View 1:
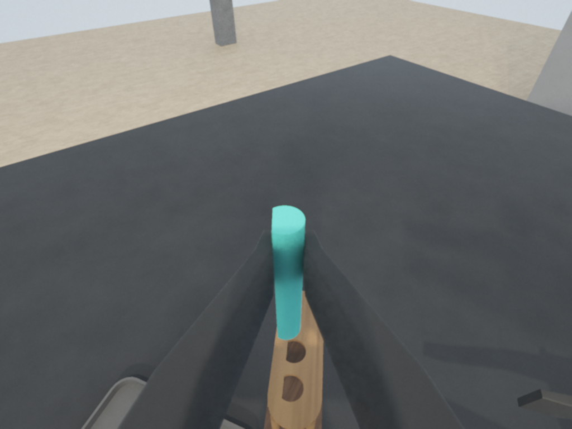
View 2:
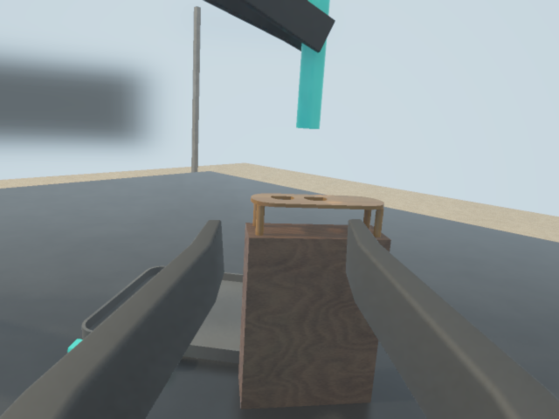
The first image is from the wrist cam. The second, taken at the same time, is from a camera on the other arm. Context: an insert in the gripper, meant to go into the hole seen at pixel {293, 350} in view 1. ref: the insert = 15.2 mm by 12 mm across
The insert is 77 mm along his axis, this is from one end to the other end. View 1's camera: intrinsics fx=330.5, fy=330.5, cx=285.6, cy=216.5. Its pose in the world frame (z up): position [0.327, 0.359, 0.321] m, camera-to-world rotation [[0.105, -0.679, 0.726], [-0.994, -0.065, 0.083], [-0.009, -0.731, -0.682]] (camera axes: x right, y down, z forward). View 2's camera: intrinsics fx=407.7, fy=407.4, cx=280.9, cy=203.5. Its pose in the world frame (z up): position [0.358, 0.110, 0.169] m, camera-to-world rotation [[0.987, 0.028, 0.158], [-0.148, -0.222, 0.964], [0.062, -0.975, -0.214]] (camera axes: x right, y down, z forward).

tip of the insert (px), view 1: (286, 326)
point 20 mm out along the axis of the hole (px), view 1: (294, 335)
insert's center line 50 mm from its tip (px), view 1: (285, 266)
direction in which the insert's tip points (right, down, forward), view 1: [0.01, 0.73, 0.68]
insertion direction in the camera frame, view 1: [0.01, 0.73, 0.68]
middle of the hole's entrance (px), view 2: (315, 198)
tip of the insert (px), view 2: (307, 128)
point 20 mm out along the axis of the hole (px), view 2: (318, 168)
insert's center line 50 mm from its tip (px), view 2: (313, 46)
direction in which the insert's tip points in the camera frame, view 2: [-0.06, 0.97, 0.21]
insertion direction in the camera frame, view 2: [-0.06, 0.97, 0.21]
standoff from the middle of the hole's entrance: 44.8 mm
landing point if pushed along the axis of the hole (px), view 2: (302, 196)
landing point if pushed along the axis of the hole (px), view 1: (286, 362)
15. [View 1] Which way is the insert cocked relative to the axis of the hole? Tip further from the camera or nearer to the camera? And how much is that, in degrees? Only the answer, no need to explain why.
0 degrees
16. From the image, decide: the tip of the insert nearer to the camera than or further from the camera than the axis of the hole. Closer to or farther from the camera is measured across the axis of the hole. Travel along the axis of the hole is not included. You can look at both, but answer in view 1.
nearer
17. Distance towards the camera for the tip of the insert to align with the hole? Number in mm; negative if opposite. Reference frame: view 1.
-7.5
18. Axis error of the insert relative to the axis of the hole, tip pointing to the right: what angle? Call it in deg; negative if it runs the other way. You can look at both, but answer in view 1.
0
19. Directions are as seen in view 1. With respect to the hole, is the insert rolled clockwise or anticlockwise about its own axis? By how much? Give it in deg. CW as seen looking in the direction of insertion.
anticlockwise, 6 degrees
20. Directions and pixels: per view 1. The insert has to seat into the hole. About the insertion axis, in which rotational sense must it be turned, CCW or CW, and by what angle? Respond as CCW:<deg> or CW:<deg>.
CW:6
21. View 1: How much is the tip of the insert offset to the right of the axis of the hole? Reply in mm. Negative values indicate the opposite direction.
-4.4
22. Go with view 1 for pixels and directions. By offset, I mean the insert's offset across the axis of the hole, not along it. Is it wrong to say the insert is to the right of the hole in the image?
Yes
